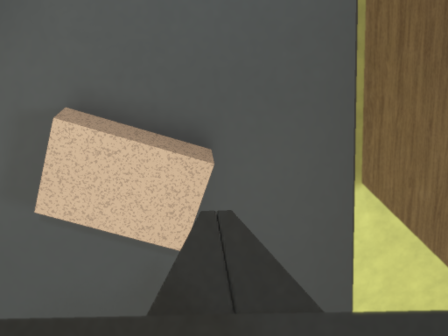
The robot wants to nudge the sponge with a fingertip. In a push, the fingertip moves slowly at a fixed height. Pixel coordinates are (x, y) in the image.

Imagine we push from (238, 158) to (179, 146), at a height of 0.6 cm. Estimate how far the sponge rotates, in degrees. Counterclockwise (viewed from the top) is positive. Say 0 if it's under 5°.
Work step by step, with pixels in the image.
In the image, it goes mostly left.
The center of mass is at (125, 180). Projected to the push's height, it's at (126, 175).
The push's line passes above the center of mass.
Pushing left, above the center of mass, turns it counterclockwise.
Answer: 15
